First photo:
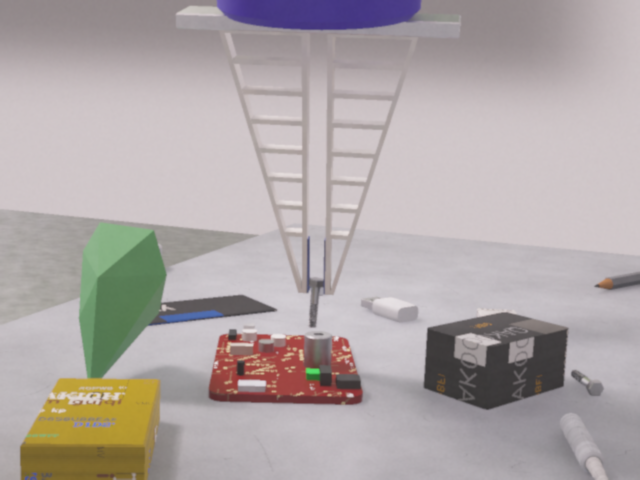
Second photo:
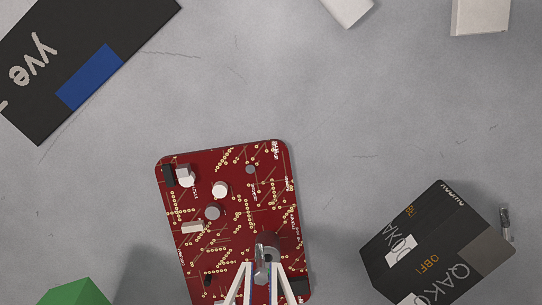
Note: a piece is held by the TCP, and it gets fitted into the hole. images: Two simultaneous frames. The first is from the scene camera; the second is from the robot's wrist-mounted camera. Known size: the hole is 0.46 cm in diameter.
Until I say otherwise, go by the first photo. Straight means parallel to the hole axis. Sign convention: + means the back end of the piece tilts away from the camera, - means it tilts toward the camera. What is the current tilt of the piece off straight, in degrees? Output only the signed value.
-2
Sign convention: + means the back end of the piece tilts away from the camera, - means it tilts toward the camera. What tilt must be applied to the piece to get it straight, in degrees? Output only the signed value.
+2
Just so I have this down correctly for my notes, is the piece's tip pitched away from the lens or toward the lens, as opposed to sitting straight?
Away
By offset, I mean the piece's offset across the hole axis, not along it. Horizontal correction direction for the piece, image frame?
right
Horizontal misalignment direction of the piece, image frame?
left
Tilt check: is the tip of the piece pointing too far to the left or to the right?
left
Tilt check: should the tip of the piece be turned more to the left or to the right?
right
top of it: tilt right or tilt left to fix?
left
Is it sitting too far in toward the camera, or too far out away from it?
Too far out away from it
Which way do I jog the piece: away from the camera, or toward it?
toward
